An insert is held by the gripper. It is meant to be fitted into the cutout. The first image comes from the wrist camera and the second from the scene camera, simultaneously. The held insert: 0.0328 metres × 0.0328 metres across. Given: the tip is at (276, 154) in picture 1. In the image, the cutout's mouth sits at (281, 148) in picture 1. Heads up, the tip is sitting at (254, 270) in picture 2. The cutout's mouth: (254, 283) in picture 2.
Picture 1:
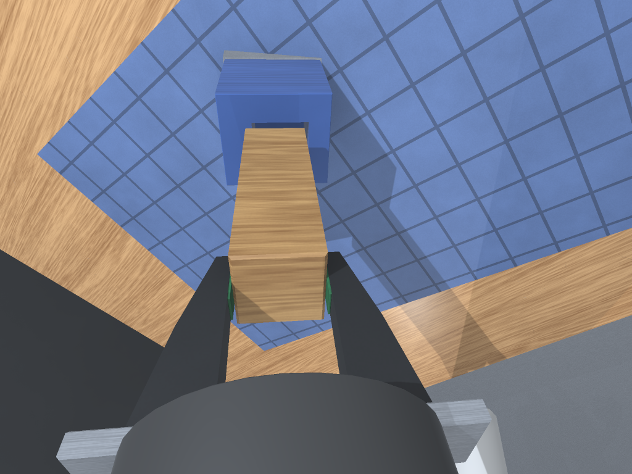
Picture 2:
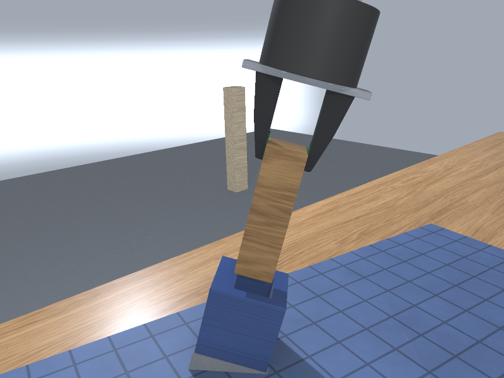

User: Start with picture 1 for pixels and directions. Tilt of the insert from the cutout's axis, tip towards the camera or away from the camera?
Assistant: Away
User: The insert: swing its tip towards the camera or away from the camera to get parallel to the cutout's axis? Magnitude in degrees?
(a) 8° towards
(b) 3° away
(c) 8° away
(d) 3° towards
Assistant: d
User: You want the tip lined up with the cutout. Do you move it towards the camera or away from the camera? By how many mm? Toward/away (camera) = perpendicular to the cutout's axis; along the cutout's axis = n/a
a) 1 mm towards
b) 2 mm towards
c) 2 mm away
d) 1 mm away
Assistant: c
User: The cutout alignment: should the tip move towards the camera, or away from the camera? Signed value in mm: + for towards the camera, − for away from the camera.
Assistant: -2
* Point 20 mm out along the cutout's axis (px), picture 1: (282, 164)
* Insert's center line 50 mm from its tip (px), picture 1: (277, 198)
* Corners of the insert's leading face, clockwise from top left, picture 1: (247, 129), (302, 129), (302, 177), (251, 178)
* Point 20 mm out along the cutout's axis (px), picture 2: (260, 263)
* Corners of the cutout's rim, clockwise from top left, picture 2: (238, 269), (274, 278), (271, 298), (233, 288)
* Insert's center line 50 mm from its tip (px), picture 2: (268, 218)
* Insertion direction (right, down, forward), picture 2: [-0.24, 0.91, 0.33]
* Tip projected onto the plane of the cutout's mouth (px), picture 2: (251, 281)
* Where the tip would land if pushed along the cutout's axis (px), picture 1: (275, 146)
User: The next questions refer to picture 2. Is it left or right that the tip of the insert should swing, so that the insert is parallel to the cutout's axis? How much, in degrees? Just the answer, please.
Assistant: 0°
